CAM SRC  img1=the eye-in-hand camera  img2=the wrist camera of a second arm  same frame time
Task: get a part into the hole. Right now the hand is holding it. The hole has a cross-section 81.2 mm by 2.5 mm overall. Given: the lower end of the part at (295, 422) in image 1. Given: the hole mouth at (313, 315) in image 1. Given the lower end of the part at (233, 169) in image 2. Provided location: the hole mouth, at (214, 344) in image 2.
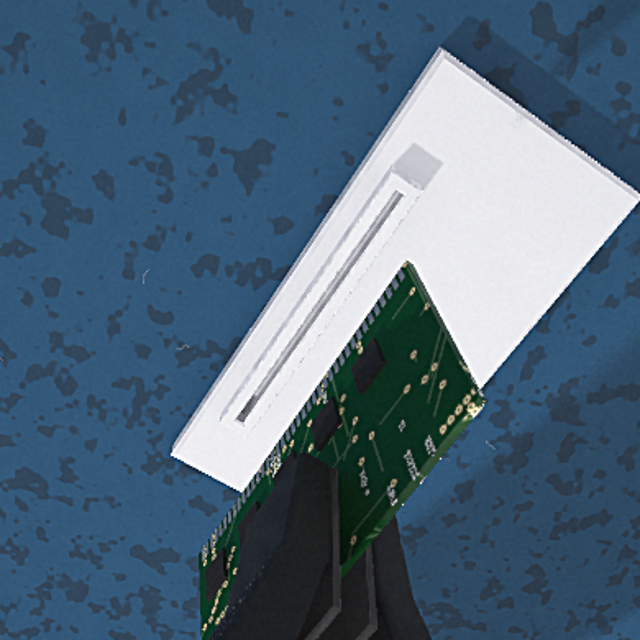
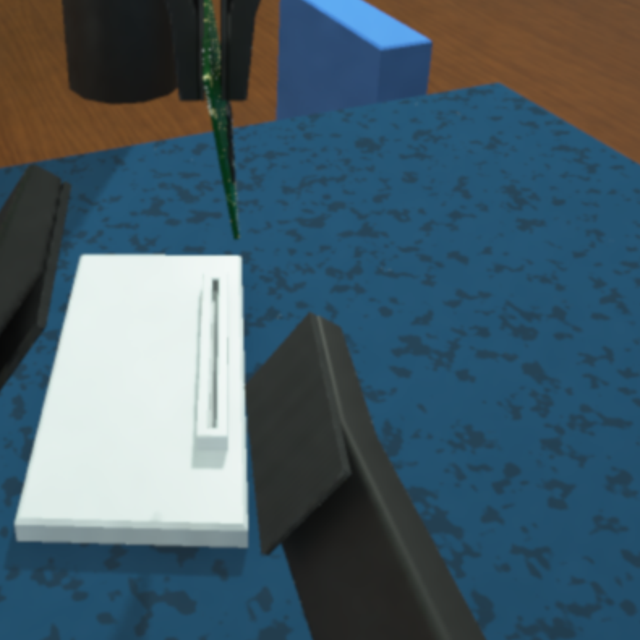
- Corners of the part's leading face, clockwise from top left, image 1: (400, 267), (407, 271), (208, 550), (202, 548)
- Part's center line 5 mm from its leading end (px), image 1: (298, 436)
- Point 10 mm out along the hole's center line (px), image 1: (313, 330)
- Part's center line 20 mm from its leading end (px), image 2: (222, 110)
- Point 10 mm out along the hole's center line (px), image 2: (213, 321)
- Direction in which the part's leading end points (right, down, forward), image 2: [0.20, 0.86, 0.47]
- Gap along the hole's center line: 70.2 mm
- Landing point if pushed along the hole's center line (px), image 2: (231, 351)
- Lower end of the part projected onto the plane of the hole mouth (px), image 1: (302, 293)
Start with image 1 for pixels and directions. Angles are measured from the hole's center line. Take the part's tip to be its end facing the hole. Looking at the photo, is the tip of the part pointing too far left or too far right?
It's pointing too far left.
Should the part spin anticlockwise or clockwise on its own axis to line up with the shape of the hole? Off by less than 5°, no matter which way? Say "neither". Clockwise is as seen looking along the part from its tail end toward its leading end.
neither
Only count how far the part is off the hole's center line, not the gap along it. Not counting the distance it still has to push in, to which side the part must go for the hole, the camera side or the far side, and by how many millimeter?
To the far side, 6.4 mm.
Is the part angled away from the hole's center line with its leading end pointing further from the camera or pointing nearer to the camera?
Nearer
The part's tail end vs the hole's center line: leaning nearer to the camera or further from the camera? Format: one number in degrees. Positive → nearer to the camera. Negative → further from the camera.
-5
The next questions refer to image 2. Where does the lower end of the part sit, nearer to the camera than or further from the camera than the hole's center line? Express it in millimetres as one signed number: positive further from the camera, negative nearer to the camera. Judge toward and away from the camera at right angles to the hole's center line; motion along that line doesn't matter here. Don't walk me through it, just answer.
-3.8
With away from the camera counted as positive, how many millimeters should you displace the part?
3.8 mm
